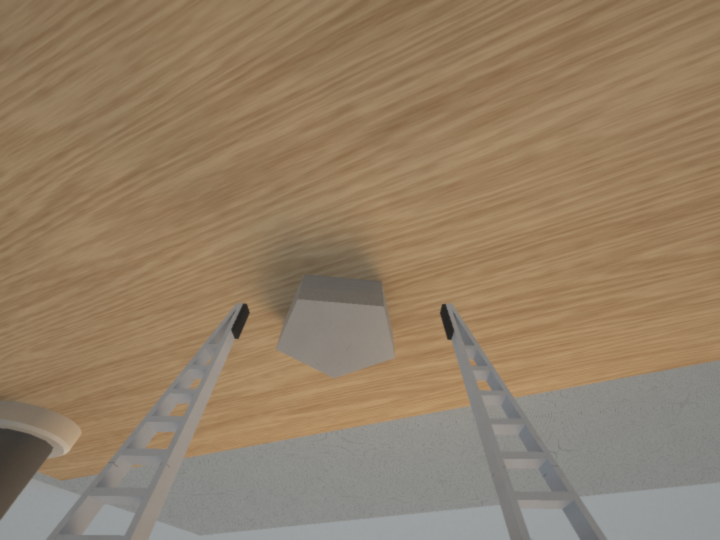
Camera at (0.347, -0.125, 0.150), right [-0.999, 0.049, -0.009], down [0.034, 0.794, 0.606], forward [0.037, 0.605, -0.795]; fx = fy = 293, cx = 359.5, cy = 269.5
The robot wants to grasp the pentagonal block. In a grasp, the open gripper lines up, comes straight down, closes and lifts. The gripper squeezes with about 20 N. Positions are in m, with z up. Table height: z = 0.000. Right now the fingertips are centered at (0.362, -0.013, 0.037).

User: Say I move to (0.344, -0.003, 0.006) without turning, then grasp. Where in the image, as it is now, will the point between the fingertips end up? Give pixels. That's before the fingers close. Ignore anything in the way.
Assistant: (376, 285)

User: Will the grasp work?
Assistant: No
